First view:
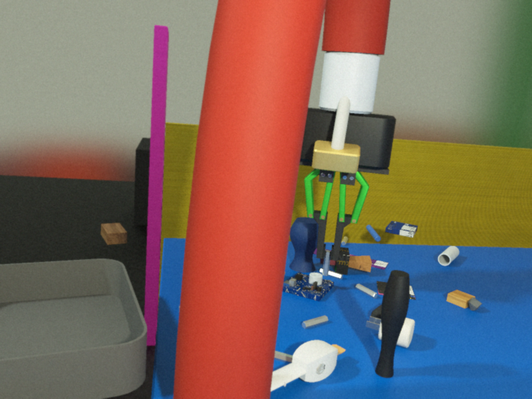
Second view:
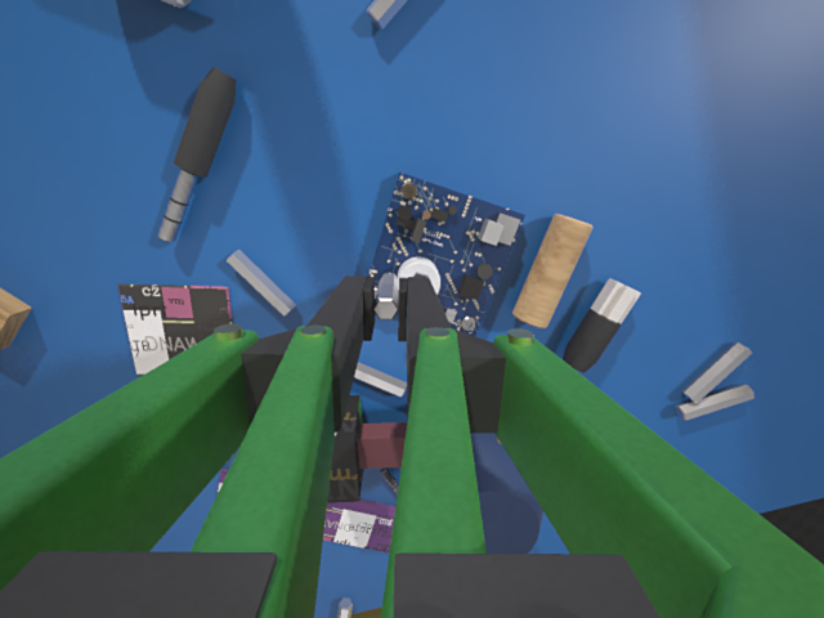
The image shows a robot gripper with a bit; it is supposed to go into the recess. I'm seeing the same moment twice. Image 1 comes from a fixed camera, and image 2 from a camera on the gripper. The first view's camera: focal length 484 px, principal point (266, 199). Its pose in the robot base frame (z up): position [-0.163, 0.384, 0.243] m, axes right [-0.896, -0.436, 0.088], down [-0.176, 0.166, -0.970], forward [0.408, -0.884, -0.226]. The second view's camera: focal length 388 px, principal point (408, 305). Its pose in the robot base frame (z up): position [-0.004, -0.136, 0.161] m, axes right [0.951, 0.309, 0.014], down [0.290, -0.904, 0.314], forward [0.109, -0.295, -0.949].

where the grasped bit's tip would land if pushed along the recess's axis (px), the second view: (389, 280)
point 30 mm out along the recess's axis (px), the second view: (422, 308)
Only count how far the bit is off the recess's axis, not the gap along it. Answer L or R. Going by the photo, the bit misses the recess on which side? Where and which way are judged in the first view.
R
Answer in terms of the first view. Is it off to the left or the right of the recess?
right
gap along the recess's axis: 2 mm
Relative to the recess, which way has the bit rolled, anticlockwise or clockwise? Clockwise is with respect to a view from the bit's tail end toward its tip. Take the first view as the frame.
anticlockwise
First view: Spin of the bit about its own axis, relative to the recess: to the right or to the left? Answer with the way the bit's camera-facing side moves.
right
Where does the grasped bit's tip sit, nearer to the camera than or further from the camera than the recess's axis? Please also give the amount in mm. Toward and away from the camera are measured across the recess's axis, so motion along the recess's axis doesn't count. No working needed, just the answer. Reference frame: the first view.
1 mm nearer
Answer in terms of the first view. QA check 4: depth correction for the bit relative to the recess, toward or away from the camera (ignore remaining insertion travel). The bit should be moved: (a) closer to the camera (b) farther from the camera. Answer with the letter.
b
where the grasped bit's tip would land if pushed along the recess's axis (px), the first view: (325, 276)
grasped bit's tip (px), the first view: (325, 275)
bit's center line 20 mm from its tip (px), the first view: (327, 260)
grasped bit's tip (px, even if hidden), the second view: (389, 282)
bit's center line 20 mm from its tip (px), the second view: (387, 297)
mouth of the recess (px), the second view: (419, 283)
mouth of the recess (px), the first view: (316, 274)
